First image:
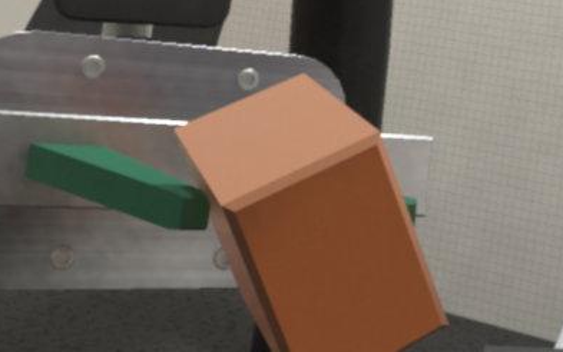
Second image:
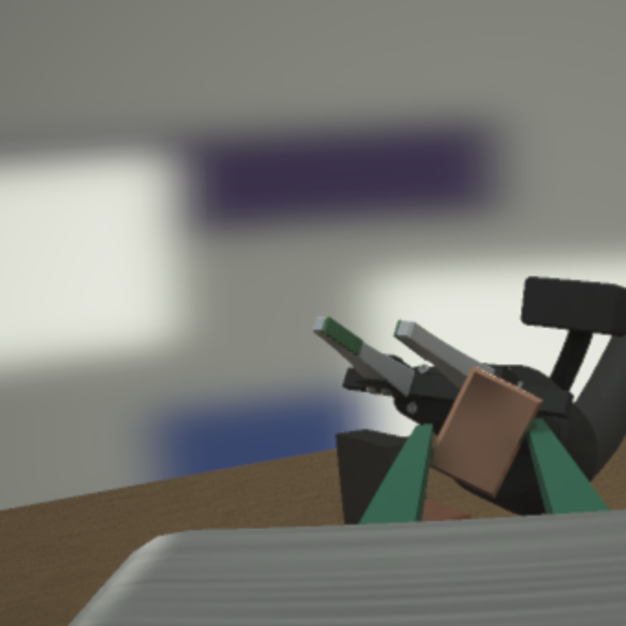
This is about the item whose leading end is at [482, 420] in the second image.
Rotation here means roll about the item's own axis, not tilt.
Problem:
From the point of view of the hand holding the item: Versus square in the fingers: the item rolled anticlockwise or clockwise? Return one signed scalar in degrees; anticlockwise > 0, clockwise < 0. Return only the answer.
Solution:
-29.4
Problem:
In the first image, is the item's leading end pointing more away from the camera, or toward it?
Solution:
toward
